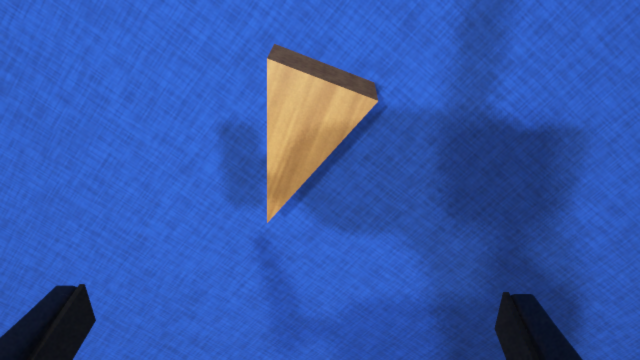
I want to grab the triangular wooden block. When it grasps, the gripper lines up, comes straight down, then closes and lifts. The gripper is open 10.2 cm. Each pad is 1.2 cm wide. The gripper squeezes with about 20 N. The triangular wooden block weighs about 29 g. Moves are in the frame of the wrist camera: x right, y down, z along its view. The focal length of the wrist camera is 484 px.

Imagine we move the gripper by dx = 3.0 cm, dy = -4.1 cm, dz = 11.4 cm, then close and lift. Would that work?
Yes

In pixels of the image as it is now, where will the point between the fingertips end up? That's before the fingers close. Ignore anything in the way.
(367, 160)

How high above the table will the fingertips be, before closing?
1.0 cm
